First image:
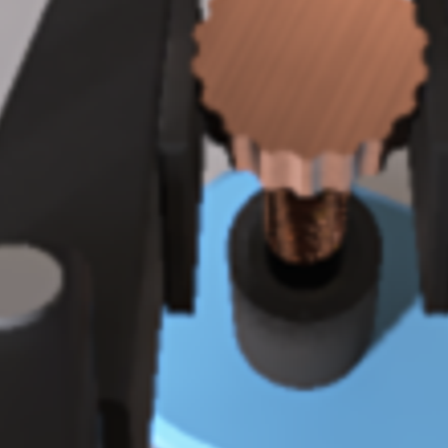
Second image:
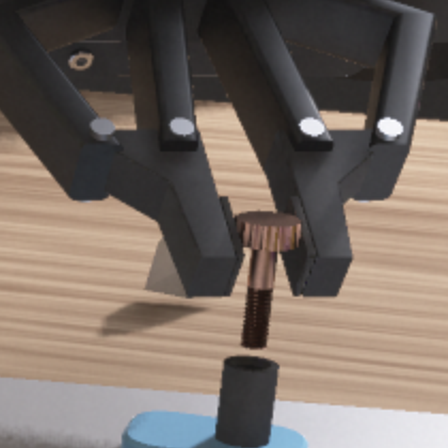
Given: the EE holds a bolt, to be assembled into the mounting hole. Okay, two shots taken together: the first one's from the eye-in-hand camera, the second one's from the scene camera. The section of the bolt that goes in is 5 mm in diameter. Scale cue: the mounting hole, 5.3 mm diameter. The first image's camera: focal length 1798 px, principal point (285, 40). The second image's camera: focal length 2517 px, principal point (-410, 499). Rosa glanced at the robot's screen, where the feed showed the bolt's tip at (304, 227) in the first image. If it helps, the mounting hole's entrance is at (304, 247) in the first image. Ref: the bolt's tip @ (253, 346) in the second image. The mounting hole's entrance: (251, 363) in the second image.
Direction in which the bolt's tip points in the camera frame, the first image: [0.00, 0.46, 0.89]
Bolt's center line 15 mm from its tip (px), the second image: (262, 268)

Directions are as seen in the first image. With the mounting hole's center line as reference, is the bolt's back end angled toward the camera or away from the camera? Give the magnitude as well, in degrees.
0°

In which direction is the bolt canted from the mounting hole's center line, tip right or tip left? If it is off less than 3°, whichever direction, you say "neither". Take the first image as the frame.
neither
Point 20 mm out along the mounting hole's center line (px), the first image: (305, 116)
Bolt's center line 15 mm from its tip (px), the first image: (307, 128)
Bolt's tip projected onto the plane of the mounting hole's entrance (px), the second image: (251, 363)
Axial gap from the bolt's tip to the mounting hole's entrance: 3 mm
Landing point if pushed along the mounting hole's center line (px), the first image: (304, 247)

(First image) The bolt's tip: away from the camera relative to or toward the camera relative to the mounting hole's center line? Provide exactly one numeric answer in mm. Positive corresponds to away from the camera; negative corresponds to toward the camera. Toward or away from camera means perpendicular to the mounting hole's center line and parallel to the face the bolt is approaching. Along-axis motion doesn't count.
0
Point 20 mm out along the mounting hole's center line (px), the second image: (264, 259)
